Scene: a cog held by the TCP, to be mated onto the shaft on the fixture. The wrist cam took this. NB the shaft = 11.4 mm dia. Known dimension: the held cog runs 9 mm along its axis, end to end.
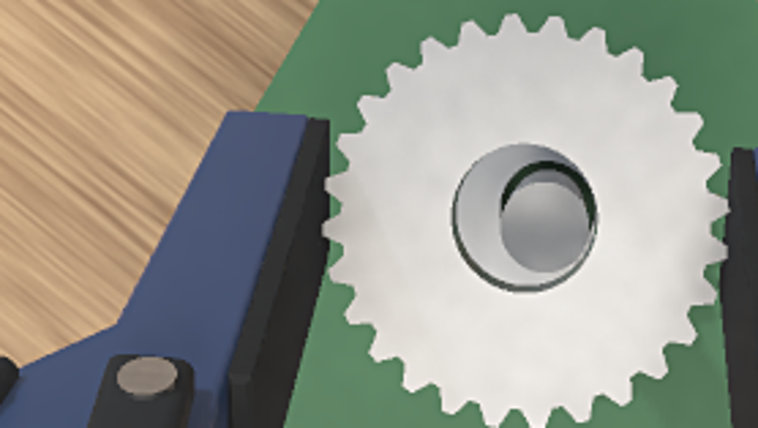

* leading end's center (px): (526, 213)
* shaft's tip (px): (544, 227)
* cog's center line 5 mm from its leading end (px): (525, 215)
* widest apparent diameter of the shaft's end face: 91 px
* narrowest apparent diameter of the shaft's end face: 88 px
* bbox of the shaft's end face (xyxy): [500, 182, 589, 273]
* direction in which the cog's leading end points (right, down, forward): [0.06, 0.16, 0.98]
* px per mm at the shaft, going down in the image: 8.0
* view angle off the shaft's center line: 3.3°

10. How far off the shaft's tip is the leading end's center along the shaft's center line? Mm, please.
Hard to tell when looking along the axis: about 29 to 54 mm. A side view would settle it.
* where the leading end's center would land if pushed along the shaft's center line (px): (532, 196)

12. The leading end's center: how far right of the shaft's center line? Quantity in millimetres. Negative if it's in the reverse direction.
-1.5

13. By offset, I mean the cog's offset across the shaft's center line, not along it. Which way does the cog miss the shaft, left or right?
left

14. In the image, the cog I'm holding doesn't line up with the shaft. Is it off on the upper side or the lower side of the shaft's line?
upper

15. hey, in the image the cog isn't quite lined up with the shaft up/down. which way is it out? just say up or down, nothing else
up
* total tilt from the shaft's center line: 0.0°
